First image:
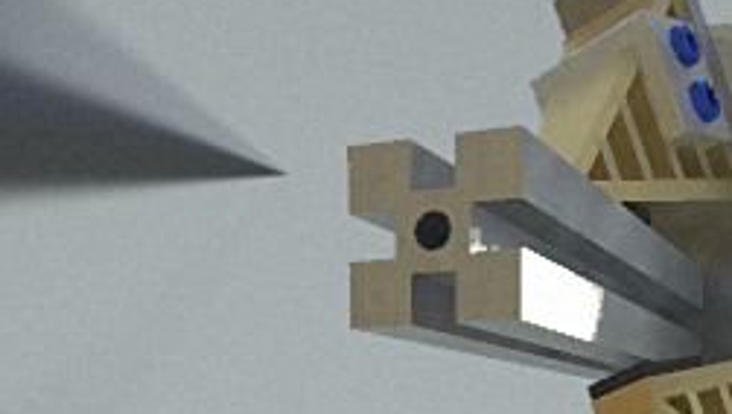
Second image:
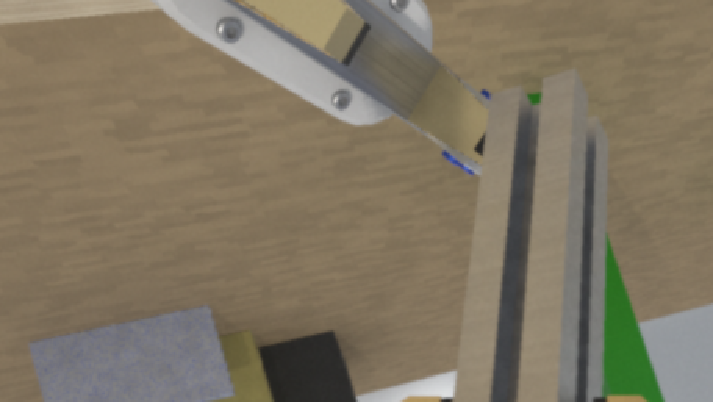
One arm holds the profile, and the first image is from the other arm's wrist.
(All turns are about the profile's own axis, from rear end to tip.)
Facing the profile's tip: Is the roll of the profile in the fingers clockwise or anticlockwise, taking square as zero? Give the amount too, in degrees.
19.7° clockwise
